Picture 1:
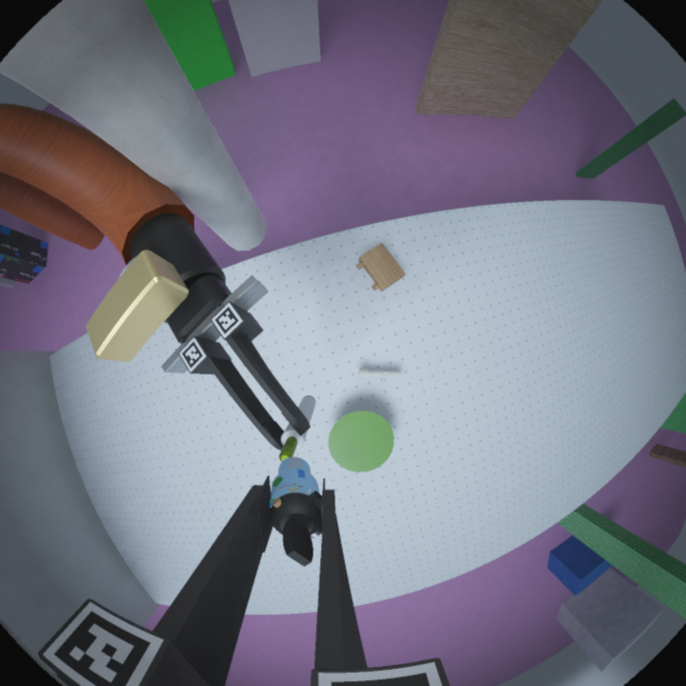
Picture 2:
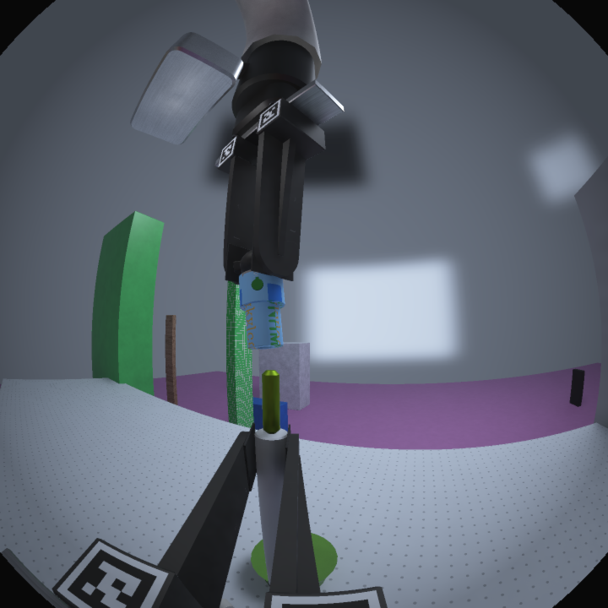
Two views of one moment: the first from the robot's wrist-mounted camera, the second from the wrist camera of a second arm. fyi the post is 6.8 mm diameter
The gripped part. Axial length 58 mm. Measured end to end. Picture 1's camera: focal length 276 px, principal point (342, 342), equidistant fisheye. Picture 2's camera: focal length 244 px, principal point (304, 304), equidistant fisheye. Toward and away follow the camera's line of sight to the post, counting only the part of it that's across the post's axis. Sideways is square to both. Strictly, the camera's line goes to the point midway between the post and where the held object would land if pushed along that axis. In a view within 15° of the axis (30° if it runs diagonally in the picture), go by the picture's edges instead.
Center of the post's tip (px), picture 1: (284, 458)
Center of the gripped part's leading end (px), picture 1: (294, 470)
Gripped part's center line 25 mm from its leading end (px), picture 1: (295, 499)
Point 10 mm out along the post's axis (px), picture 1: (281, 467)
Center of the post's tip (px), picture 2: (270, 370)
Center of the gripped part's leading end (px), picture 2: (265, 347)
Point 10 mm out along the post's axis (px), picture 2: (270, 344)
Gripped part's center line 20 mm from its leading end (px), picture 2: (262, 300)
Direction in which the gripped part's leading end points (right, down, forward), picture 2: [0.11, 0.96, -0.25]
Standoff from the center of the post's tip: 8.7 mm
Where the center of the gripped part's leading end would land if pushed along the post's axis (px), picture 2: (265, 368)
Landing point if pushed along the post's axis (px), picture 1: (296, 463)
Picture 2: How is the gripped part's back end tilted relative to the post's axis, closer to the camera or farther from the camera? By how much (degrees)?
6° farther
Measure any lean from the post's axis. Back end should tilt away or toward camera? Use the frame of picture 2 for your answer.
toward
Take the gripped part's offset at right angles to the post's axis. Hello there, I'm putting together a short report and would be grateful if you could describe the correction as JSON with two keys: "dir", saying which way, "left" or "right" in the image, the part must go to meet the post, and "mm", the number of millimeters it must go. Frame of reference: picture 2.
{"dir": "right", "mm": 2.0}
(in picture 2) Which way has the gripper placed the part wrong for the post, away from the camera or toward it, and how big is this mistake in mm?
Away from the camera, 5.8 mm.
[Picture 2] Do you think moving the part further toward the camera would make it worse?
No
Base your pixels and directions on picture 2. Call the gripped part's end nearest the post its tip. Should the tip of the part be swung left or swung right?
It should be swung left.
